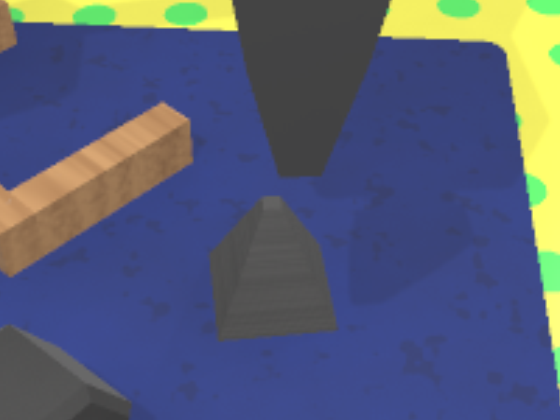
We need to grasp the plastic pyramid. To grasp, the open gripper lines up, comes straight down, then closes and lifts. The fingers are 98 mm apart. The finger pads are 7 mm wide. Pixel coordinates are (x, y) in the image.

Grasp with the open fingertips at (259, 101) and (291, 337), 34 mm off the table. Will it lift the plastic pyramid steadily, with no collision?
Yes.
